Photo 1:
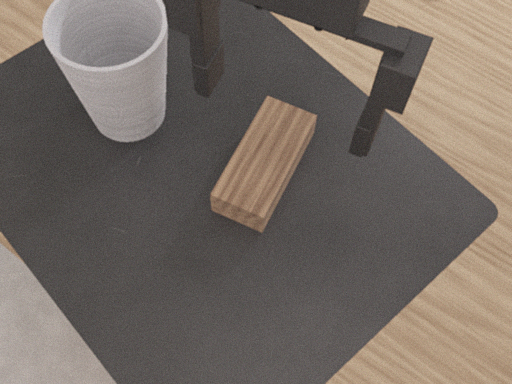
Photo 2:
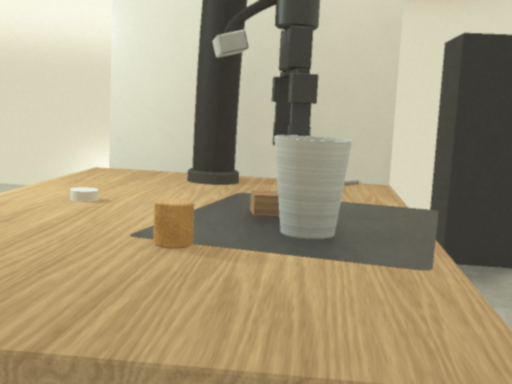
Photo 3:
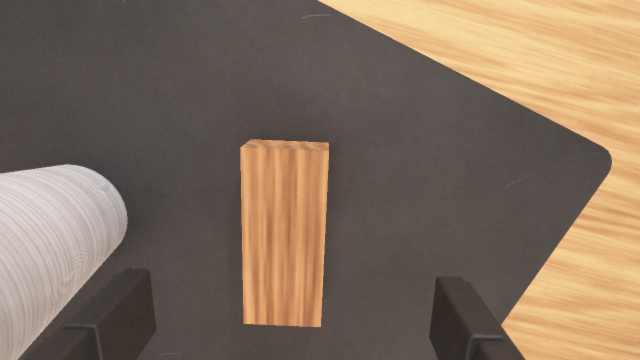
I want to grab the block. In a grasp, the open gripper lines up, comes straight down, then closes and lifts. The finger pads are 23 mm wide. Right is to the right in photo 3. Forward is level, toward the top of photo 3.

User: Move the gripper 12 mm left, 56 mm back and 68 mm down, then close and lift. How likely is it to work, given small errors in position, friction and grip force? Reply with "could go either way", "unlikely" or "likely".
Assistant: likely
